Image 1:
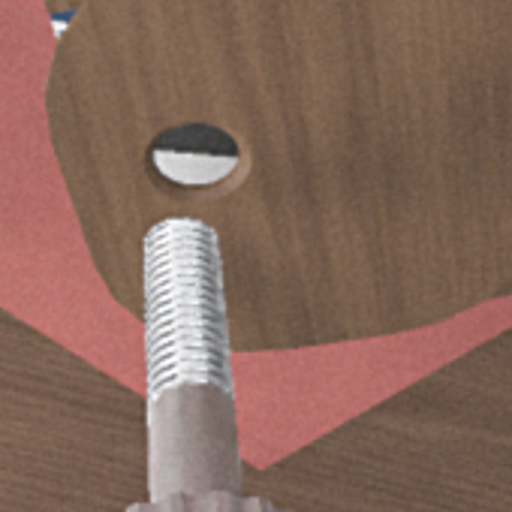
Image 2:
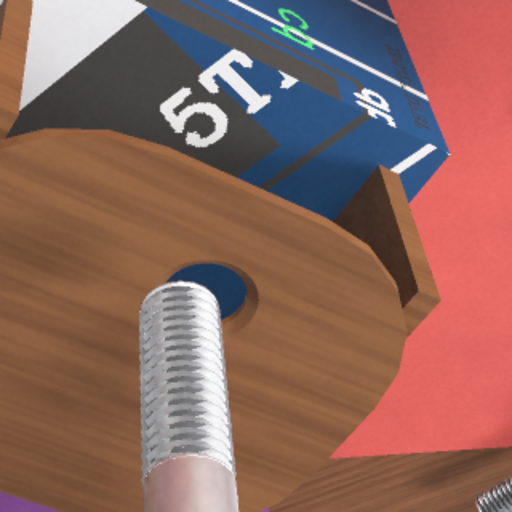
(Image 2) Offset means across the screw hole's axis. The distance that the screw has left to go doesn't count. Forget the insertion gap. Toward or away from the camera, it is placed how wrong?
Too much toward the camera

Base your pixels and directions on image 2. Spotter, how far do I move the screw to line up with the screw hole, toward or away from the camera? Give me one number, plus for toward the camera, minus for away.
-5.2 mm

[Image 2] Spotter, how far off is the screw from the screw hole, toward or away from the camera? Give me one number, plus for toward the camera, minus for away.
+5.2 mm

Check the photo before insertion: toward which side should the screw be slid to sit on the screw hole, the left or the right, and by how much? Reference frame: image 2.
The right, 2.6 mm

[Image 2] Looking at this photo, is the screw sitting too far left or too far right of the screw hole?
It's sitting too far left.
